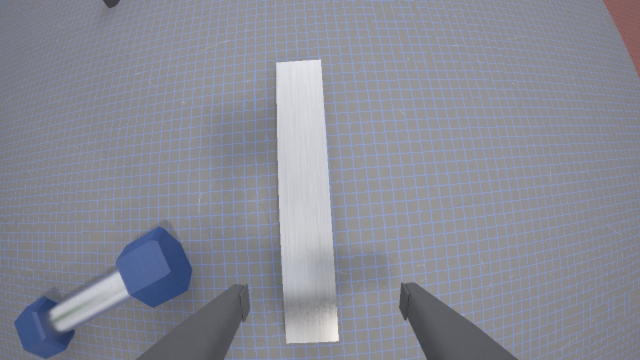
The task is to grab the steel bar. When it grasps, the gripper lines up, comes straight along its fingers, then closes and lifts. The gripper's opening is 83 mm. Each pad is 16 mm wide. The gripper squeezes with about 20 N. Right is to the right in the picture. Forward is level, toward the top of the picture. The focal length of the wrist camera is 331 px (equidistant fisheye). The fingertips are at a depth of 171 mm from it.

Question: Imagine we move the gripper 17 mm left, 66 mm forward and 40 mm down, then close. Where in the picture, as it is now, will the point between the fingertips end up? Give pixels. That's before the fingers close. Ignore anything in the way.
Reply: (300, 192)

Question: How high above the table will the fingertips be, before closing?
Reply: 13 mm

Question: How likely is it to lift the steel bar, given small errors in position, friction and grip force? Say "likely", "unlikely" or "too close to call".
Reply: likely
